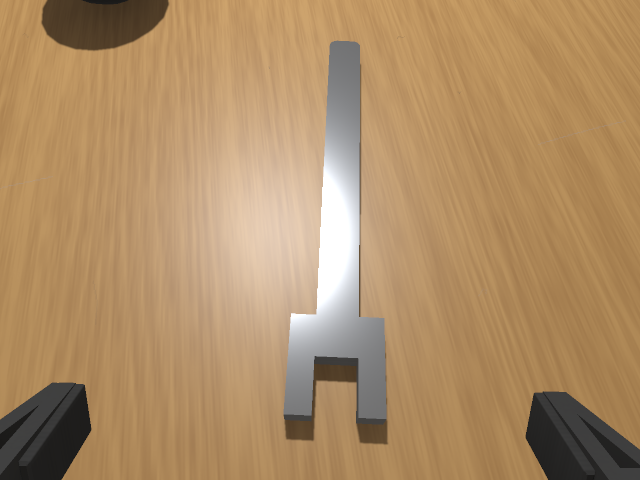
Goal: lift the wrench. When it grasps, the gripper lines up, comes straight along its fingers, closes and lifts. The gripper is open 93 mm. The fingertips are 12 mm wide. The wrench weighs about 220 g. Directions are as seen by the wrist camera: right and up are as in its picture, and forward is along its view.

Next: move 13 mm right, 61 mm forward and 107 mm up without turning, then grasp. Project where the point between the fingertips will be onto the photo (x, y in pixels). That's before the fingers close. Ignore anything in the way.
(352, 25)

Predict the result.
The fingers miss it, and close on air.

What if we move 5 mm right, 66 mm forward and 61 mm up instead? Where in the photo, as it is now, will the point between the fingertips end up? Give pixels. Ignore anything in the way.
(328, 167)

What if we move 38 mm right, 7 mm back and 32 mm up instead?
(499, 258)

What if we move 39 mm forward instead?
(312, 367)
